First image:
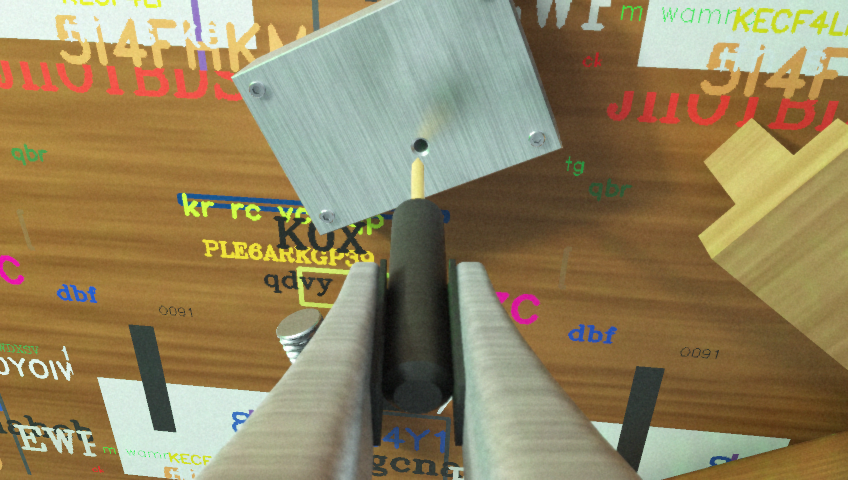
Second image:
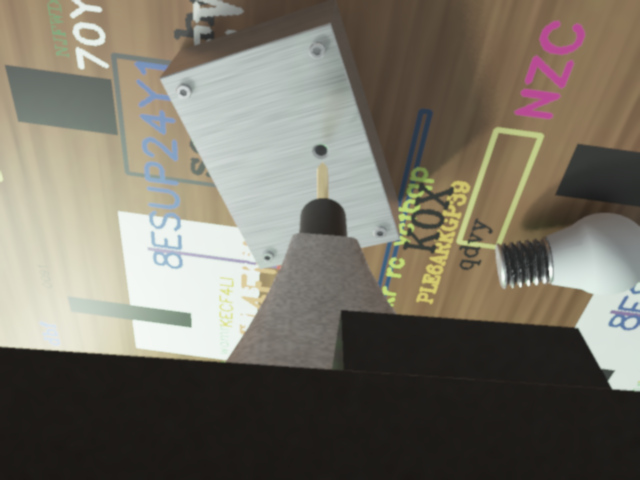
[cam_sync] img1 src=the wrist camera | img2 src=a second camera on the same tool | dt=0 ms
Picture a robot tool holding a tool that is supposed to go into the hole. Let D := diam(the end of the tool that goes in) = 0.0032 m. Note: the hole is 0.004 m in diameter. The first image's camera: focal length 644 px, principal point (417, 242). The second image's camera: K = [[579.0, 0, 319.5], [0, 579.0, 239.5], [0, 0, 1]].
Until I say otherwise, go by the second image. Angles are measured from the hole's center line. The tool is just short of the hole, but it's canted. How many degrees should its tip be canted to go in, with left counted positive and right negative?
-4°

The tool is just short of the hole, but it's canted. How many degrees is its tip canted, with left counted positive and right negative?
+4°

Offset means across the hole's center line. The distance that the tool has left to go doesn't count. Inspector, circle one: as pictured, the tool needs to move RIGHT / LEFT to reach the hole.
Left

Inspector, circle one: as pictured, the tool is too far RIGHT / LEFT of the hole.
Right

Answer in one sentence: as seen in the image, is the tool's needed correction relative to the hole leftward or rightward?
Its needed correction is leftward.

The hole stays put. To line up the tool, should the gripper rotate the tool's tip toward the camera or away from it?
Rotate the tip 6° toward the camera.

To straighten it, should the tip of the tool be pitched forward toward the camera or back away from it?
The tip should be pitched forward toward the camera.

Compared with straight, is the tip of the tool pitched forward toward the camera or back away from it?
The tip is pitched back away from the camera.
